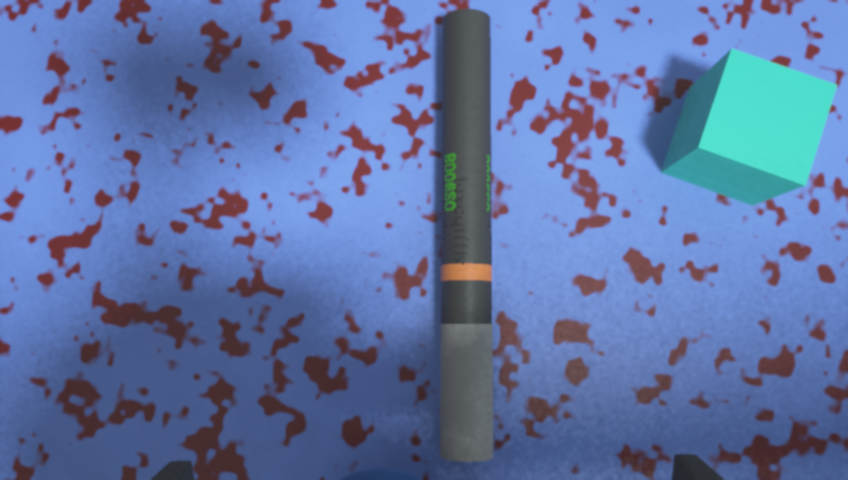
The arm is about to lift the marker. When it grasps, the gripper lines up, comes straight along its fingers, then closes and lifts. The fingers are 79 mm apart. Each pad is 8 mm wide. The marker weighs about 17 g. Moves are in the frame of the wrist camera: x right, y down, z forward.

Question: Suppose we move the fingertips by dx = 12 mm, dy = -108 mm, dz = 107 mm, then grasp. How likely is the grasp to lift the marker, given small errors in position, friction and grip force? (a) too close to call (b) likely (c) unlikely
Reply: a

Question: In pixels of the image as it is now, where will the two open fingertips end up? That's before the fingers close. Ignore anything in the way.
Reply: [342, 28] and [585, 24]

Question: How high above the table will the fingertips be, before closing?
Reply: 12 mm
